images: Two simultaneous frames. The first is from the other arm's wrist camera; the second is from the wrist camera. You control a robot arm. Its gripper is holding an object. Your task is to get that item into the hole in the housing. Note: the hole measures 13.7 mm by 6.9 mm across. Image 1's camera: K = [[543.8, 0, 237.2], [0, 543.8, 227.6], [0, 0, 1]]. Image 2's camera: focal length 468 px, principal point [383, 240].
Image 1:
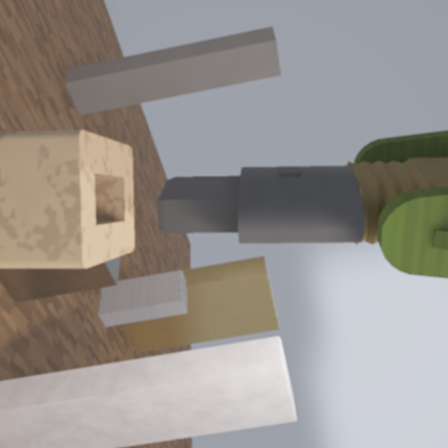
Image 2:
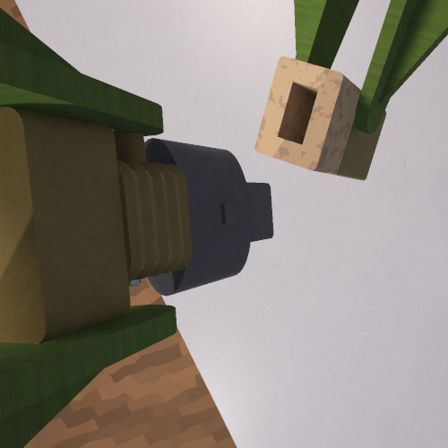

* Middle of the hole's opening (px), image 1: [111, 199]
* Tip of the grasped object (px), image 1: [163, 203]
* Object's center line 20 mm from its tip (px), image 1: [268, 202]
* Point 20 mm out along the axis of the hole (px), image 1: [248, 197]
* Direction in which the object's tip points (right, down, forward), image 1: [-1.00, 0.01, 0.05]
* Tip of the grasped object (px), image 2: [261, 211]
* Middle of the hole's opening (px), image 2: [297, 113]
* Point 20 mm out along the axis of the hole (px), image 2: [256, 93]
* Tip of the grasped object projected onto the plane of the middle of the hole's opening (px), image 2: [266, 210]
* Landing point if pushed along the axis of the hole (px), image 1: [152, 203]

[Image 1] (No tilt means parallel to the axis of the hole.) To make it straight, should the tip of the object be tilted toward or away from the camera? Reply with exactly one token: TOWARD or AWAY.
AWAY

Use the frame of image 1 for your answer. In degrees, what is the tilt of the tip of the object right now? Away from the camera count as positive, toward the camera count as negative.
-1.6°

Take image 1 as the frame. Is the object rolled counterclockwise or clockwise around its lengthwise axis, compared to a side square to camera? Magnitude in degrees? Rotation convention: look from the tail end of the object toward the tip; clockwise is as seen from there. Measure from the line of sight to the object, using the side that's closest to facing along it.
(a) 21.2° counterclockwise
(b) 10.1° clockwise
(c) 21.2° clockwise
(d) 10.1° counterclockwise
a

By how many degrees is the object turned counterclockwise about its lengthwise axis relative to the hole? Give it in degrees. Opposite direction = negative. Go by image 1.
+20.7

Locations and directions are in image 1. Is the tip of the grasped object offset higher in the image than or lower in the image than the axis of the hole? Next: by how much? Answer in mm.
0.8 mm lower

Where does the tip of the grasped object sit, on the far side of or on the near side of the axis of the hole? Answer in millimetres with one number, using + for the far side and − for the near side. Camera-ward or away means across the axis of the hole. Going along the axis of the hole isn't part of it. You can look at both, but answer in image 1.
+25.3

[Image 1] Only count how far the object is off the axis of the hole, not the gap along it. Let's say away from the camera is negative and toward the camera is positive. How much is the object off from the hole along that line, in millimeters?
-25.3 mm

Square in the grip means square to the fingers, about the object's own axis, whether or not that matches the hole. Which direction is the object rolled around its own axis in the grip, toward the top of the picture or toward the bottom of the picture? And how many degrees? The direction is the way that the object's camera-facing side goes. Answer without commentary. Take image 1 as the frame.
0.0°
